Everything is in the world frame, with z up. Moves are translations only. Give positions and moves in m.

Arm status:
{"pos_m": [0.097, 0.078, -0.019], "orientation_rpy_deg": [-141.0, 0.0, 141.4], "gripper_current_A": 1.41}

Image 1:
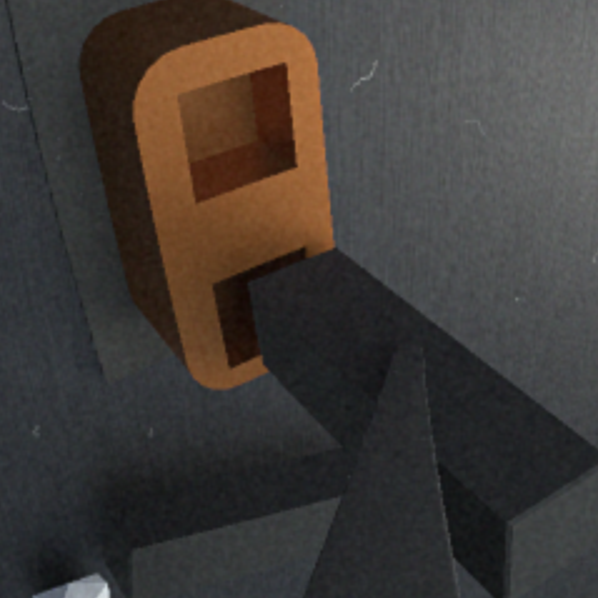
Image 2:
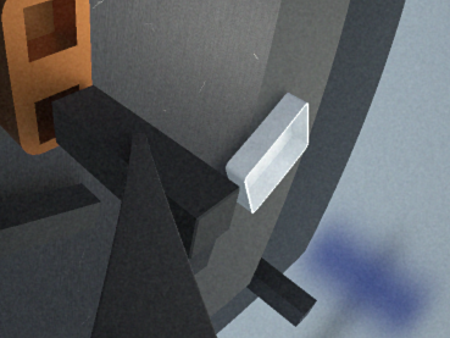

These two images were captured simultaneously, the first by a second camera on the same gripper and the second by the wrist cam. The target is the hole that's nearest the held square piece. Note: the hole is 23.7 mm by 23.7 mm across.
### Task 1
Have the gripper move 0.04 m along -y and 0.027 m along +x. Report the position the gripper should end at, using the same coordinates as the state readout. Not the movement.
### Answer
[0.124, 0.038, -0.019]
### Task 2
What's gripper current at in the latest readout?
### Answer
1.41 A
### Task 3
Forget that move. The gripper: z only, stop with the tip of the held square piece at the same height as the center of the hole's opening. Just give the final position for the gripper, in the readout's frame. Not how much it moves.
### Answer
[0.097, 0.078, -0.020]
